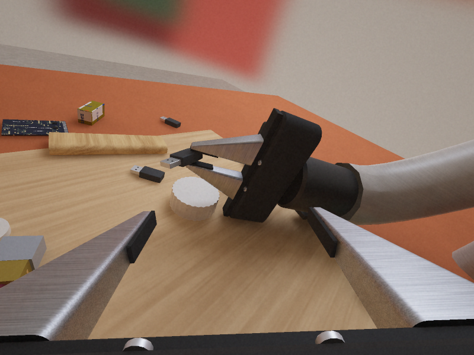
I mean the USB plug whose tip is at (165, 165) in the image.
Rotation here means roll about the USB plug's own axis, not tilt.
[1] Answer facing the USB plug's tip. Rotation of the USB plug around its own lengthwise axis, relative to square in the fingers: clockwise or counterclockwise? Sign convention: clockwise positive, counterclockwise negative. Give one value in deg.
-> -24

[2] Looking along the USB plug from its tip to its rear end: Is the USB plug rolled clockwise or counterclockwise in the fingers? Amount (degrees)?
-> 24° counterclockwise

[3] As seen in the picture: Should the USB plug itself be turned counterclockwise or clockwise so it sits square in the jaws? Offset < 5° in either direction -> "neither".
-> clockwise
